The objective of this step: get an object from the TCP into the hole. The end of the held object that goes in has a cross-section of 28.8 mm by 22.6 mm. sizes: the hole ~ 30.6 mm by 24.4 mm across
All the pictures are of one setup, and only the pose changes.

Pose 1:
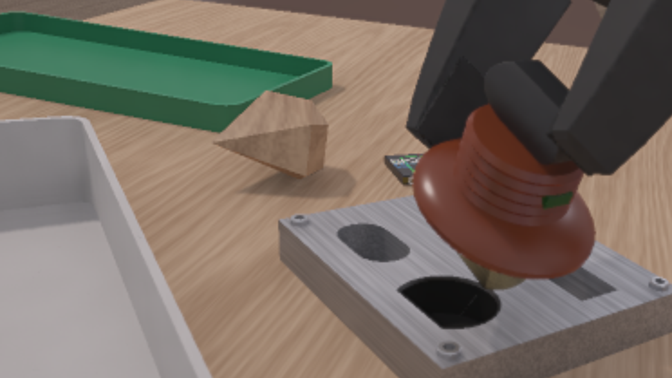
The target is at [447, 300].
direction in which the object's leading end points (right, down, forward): [-0.28, 0.71, 0.65]

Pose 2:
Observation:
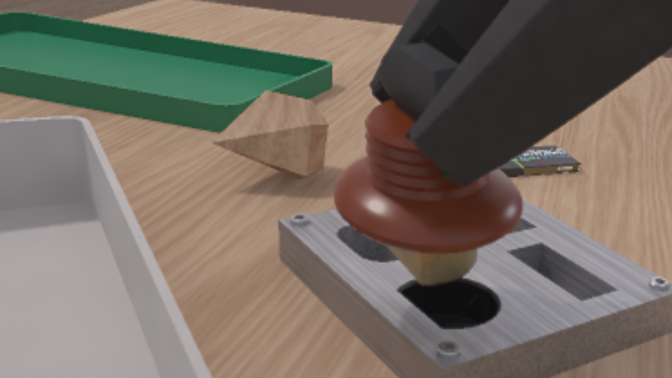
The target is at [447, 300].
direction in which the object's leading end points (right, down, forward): [-0.05, 0.85, 0.53]

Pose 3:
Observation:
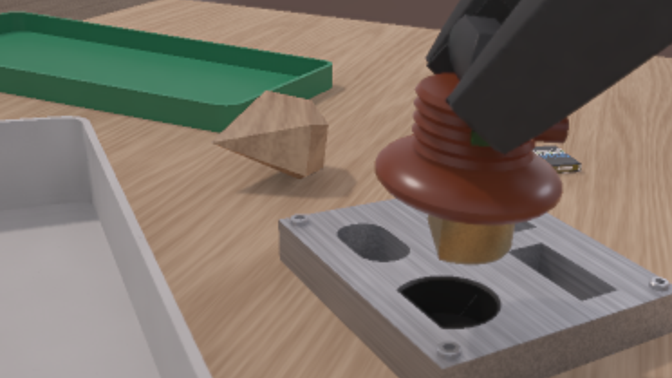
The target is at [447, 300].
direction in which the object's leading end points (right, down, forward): [-0.13, 0.89, 0.44]

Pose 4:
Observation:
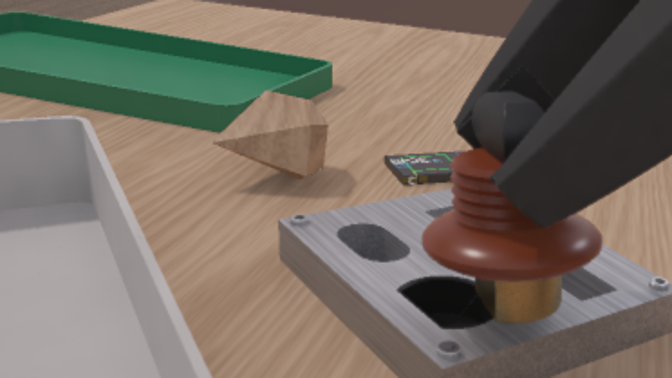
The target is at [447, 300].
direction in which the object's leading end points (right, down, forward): [0.02, 0.94, 0.34]

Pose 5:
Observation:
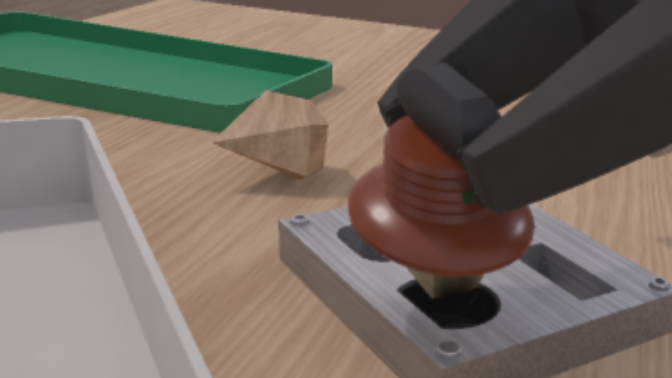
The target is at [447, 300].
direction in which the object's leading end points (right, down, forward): [-0.11, 0.80, 0.59]

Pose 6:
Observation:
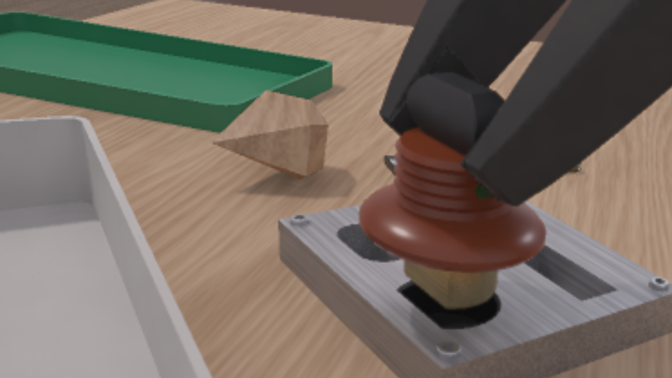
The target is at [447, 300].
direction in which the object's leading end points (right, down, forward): [-0.09, 0.89, 0.44]
